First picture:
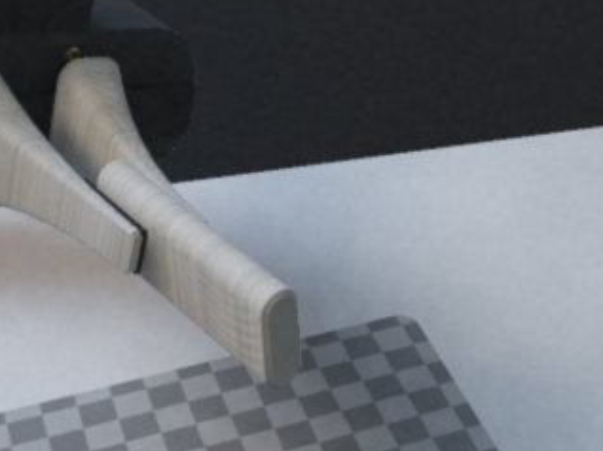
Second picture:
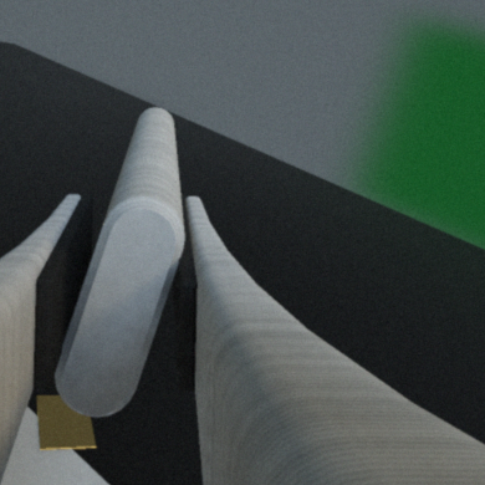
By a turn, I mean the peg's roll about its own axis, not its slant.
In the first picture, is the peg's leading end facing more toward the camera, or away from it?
toward

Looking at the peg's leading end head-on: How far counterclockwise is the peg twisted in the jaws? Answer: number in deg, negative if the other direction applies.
17

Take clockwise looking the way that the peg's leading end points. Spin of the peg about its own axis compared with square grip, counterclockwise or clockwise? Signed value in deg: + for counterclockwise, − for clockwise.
-17
